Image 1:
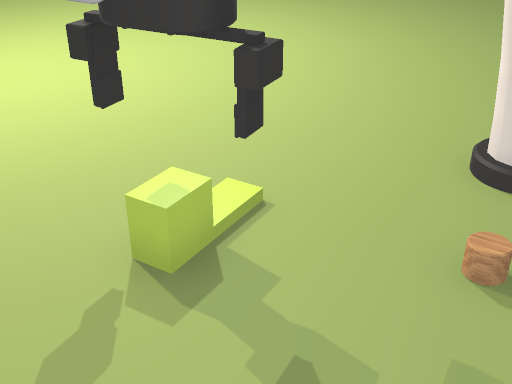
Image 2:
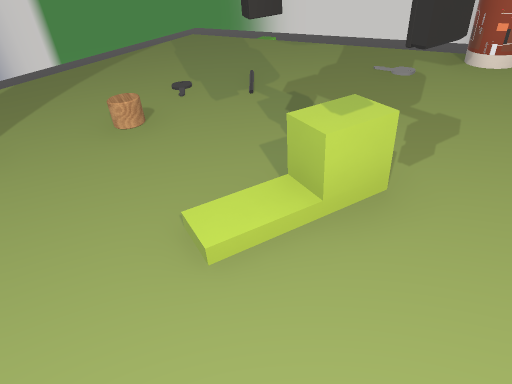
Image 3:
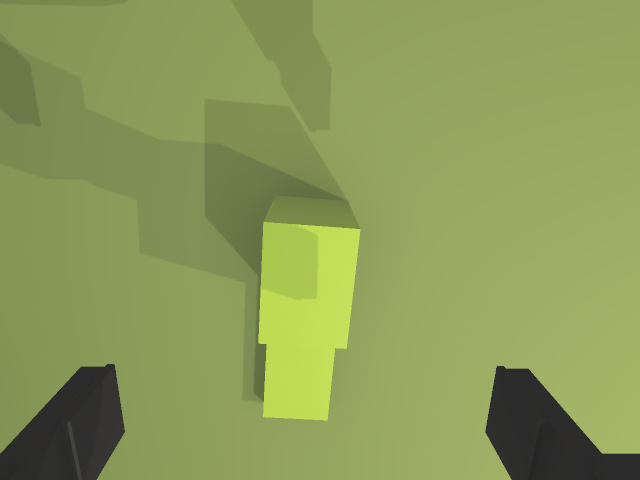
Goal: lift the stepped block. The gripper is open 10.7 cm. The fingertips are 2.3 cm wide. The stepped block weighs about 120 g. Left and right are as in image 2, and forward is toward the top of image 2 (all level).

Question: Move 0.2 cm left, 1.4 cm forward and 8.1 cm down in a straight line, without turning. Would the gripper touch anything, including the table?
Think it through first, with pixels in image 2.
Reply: Path of the gripper's tip: [328, 26] to [315, 160]
Height above the table: 10.0 cm to 1.9 cm
Nothing is in the way.
Answer: No.
